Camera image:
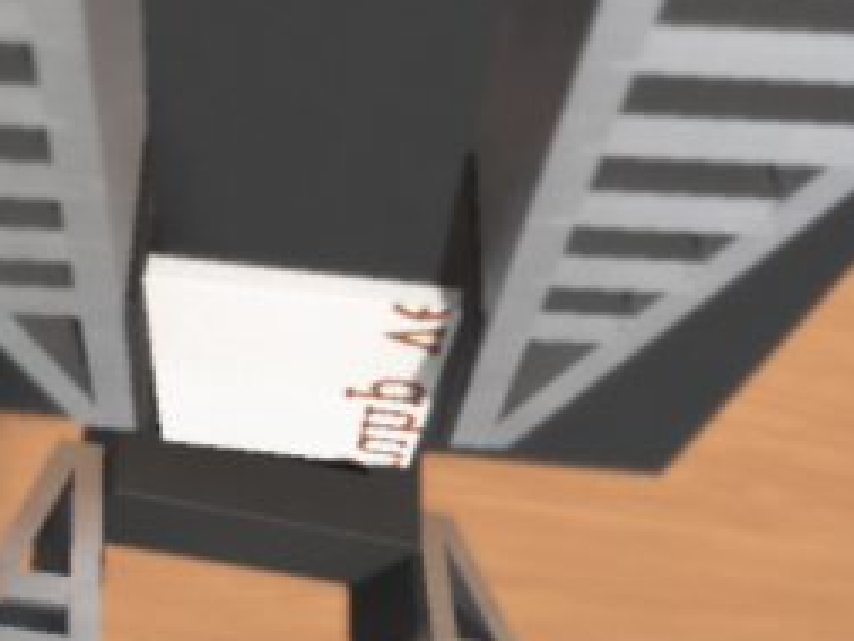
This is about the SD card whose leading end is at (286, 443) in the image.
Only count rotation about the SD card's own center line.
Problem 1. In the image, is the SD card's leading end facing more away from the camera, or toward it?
away

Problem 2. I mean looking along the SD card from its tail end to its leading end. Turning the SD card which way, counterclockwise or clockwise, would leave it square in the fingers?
counterclockwise
